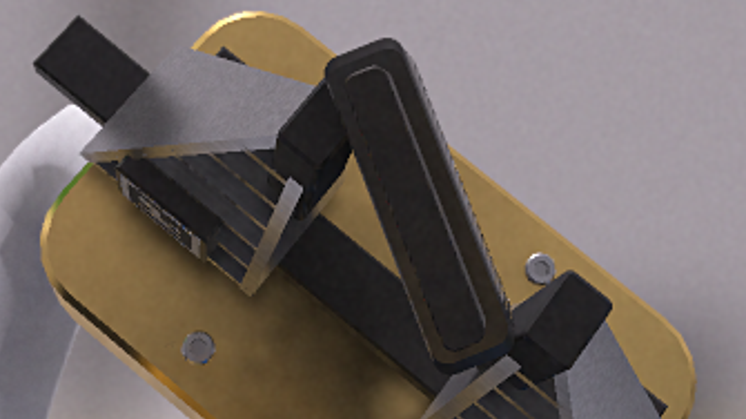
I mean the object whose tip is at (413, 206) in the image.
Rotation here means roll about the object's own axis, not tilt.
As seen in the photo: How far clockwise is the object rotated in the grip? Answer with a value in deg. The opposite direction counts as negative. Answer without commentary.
30
